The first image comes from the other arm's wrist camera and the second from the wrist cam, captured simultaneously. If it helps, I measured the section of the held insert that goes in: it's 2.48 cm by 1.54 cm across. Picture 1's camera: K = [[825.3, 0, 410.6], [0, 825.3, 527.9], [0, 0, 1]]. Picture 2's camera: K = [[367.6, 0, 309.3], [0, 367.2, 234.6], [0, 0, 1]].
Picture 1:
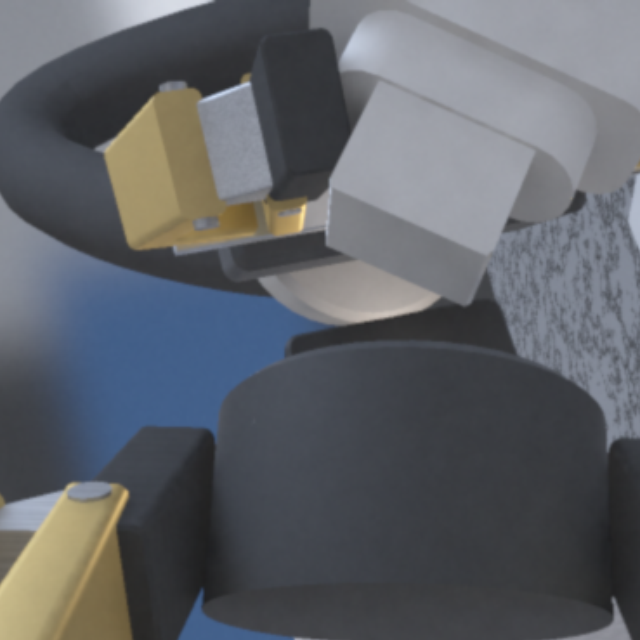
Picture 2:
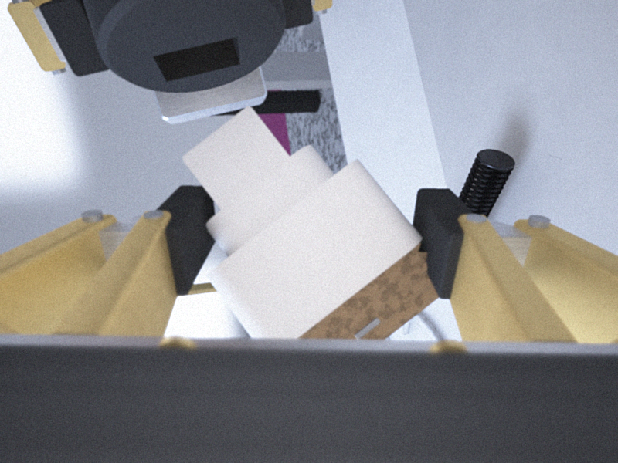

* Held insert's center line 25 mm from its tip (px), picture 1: [461, 122]
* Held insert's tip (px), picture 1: [402, 250]

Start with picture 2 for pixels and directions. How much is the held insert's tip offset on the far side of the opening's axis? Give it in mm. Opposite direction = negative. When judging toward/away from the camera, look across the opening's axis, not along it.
-1.9

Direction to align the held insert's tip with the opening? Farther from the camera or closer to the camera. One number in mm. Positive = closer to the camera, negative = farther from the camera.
-1.9
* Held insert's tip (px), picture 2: [221, 137]
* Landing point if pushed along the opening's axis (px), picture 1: [397, 413]
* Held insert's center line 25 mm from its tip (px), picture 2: [271, 202]
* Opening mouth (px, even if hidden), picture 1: [404, 408]
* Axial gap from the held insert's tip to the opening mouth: 26.0 mm
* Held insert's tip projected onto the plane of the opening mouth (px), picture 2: [195, 58]
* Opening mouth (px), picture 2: [200, 60]

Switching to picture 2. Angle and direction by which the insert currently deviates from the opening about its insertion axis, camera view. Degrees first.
8° counterclockwise
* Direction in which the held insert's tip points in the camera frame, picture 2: [-0.61, -0.79, 0.00]
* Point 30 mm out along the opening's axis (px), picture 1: [409, 219]
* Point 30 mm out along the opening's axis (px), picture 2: [228, 151]

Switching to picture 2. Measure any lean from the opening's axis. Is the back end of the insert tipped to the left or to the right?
right

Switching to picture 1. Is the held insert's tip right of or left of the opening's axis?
Left

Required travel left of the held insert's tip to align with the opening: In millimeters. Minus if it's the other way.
-1.0

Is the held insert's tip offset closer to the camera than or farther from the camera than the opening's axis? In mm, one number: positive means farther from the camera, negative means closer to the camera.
1.9

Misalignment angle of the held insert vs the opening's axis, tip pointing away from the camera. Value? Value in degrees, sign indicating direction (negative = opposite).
-1
